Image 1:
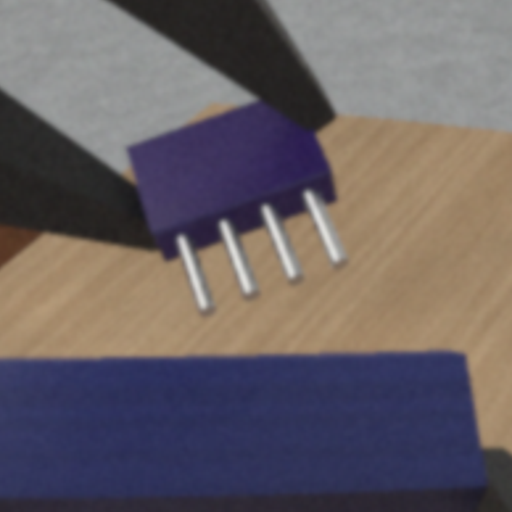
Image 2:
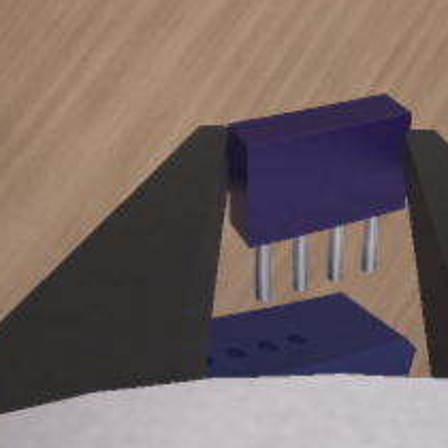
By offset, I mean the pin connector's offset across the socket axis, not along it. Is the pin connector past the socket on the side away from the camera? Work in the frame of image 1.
No

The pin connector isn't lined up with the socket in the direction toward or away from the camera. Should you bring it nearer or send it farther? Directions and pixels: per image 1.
Farther

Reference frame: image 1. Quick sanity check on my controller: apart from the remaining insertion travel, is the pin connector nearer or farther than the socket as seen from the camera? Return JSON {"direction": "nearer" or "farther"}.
{"direction": "nearer"}

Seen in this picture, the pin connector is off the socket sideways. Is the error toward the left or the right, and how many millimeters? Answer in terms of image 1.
Toward the right, 6 mm

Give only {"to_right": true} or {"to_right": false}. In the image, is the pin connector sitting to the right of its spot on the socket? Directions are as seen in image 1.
{"to_right": true}

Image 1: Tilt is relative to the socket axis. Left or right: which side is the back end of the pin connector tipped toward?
Left
